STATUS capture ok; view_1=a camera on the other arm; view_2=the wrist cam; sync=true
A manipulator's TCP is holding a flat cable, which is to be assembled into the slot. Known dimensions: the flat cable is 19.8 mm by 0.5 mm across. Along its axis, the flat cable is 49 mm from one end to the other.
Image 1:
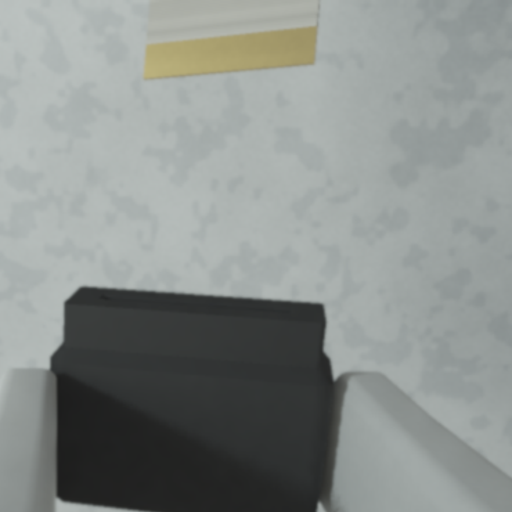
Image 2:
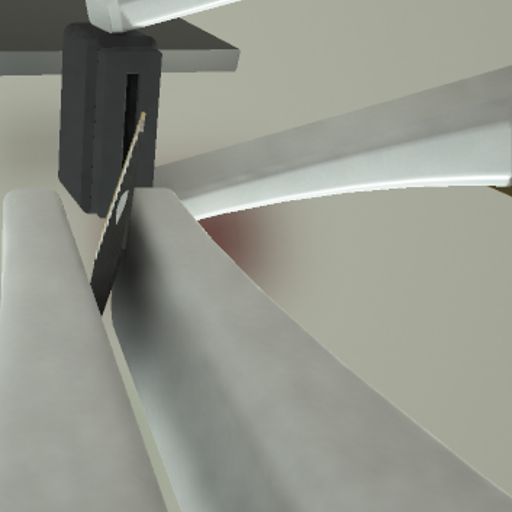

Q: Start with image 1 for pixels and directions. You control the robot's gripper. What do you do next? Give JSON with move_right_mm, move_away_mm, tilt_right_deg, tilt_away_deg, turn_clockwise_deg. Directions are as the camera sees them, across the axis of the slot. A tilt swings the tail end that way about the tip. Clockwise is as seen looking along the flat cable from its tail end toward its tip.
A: {"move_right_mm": -1.6, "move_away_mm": -9.0, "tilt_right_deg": -1, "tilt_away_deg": -21, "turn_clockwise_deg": -14}

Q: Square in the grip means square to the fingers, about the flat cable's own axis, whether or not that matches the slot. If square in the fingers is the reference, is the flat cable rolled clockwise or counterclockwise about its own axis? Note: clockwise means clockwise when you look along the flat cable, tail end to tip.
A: Clockwise
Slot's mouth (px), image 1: [195, 303]
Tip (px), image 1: [225, 71]
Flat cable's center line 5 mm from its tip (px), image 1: [229, 27]
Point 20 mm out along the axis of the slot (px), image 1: [207, 117]
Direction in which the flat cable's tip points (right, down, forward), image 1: [-0.08, 1.00, 0.00]
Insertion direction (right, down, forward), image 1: [-0.02, 0.94, 0.34]
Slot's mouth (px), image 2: [129, 137]
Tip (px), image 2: [121, 177]
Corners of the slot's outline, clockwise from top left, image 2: [127, 74], [139, 74], [131, 196], [120, 197]
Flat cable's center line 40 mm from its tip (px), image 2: [98, 300]
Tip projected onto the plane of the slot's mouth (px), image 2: [76, 133]
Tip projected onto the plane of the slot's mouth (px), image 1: [209, 286]

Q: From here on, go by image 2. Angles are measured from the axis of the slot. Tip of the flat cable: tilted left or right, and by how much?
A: Right by 21°

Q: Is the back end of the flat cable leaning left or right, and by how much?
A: Left, 21°
